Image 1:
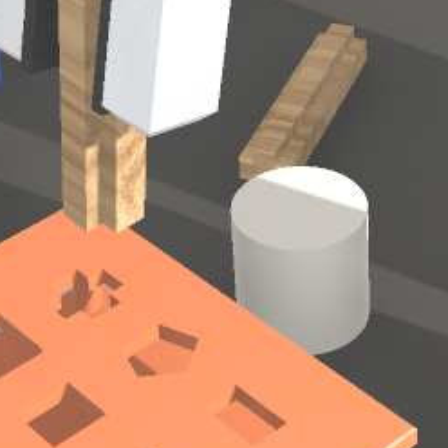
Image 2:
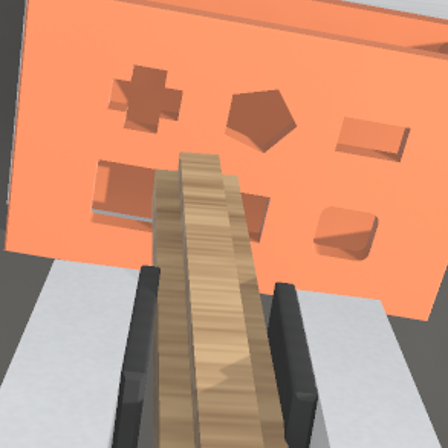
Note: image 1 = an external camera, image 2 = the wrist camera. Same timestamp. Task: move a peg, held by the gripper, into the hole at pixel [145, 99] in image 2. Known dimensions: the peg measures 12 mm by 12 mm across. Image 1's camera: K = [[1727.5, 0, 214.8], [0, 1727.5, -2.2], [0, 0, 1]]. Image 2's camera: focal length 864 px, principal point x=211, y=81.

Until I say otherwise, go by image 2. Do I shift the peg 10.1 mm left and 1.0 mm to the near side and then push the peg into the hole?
No. Tilt the peg's tail end 5.8° left, pivoting on its tip. Turn it 2.5° clockwise, as seen from its tail end. Then make that move, and guide it straight in.
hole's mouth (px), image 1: x=84, y=293
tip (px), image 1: x=104, y=209
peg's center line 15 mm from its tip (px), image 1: x=104, y=133
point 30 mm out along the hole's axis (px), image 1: x=66, y=147
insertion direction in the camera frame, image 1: [0.06, 0.86, 0.50]
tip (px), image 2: x=194, y=187
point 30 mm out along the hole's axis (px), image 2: x=122, y=192
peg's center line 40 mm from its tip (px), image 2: x=212, y=383
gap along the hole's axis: 23.6 mm
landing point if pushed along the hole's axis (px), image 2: x=202, y=115
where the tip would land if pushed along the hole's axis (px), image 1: x=117, y=324
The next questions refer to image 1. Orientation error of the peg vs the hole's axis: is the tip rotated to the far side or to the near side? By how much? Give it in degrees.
far side, 4.0°
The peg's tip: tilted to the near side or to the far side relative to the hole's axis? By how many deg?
far side, 4.0°
